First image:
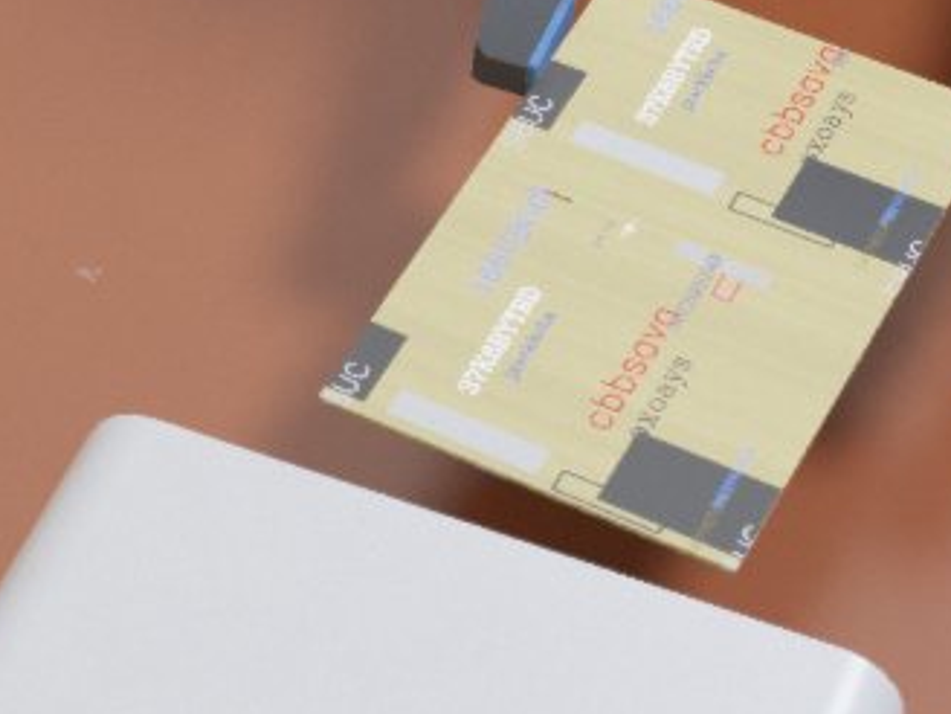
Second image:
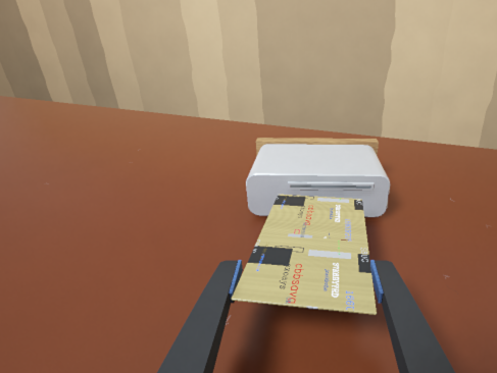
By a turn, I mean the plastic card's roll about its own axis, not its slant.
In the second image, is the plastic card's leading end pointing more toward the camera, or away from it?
away

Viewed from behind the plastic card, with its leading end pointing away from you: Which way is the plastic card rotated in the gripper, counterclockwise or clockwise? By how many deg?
0°

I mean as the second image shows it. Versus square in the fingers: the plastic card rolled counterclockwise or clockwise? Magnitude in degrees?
0°
